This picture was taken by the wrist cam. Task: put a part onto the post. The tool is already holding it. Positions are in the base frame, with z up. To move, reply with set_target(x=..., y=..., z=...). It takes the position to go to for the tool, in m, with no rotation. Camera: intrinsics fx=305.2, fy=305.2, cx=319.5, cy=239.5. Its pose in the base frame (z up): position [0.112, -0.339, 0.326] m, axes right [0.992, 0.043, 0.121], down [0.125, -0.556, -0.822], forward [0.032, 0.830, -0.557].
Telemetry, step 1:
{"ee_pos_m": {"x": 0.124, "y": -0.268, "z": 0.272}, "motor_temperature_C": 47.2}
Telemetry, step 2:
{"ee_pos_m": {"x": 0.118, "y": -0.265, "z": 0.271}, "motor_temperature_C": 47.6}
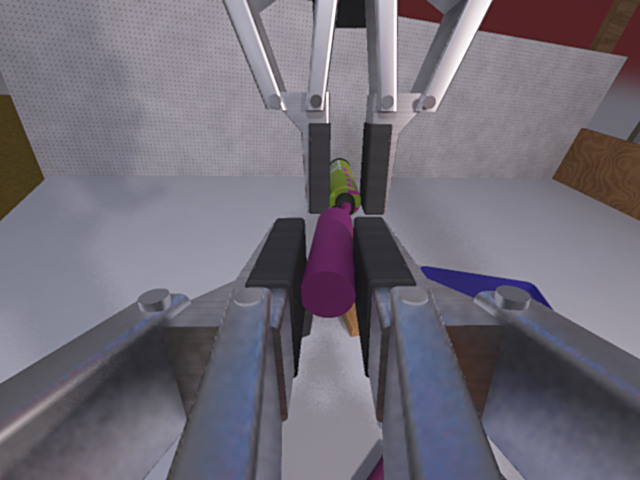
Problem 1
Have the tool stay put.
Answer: set_target(x=0.118, y=-0.265, z=0.271)
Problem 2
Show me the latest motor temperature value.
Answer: 47.6 C
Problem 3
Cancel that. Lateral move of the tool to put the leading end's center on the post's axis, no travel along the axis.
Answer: set_target(x=0.123, y=-0.265, z=0.272)
